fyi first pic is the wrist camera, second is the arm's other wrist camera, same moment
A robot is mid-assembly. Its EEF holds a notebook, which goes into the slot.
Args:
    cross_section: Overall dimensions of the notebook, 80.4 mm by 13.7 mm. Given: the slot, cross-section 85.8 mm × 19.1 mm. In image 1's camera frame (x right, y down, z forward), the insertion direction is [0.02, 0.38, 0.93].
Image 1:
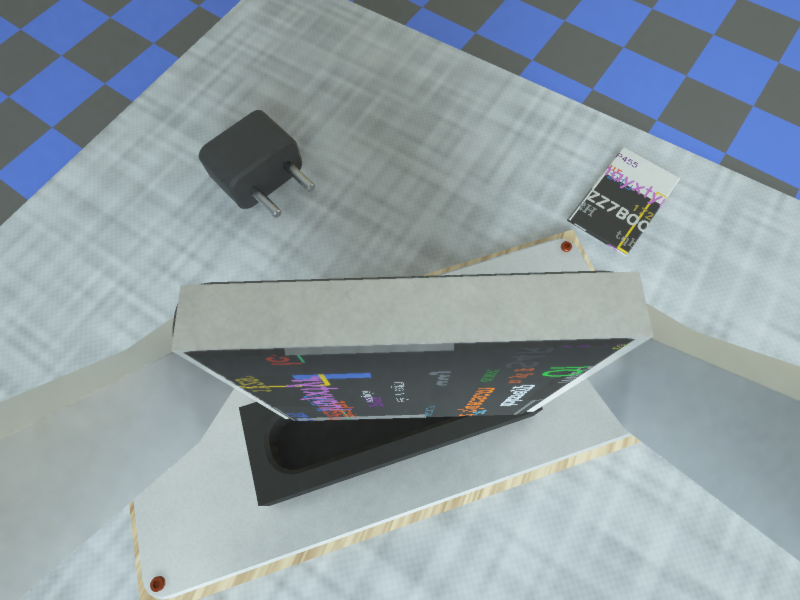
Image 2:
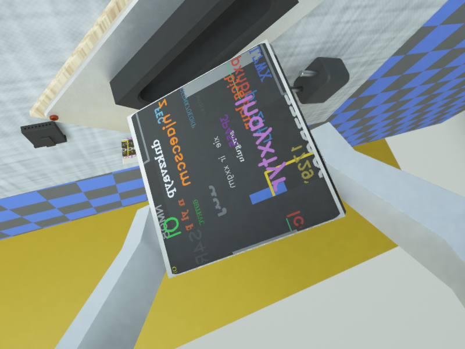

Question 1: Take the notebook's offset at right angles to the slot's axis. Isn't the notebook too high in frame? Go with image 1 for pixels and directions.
Yes
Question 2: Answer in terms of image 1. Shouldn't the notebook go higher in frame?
No
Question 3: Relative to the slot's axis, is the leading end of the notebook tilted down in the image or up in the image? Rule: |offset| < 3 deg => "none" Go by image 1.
none
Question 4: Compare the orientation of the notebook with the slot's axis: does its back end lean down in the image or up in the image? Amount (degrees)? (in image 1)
down, 1 deg
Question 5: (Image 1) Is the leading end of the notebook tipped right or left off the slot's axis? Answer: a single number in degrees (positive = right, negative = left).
0
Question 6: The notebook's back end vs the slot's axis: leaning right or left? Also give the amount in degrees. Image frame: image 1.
0 deg
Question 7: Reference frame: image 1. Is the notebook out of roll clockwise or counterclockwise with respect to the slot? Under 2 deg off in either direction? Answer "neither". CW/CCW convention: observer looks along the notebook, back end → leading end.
clockwise
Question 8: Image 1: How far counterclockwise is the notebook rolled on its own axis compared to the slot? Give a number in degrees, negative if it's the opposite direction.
-16
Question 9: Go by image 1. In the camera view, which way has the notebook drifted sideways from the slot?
To the right
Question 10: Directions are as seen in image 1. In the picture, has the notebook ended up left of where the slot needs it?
No
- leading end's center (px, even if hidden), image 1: (407, 396)
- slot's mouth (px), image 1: (389, 408)
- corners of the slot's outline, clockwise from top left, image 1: (263, 420), (494, 346), (515, 395), (275, 476)
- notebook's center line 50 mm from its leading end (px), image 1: (407, 358)
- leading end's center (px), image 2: (198, 85)
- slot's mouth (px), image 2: (199, 57)
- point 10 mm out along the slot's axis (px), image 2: (205, 74)
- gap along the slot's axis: 12.8 mm
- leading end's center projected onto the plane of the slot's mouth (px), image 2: (190, 64)
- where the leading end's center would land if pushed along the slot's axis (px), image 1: (407, 404)
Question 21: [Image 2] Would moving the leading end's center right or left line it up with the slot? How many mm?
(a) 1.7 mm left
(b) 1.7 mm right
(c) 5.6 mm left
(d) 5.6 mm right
d
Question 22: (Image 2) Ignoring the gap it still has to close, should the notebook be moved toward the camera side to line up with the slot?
Yes
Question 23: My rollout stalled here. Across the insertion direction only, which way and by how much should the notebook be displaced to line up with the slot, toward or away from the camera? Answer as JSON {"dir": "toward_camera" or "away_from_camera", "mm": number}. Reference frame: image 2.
{"dir": "toward_camera", "mm": 2.8}
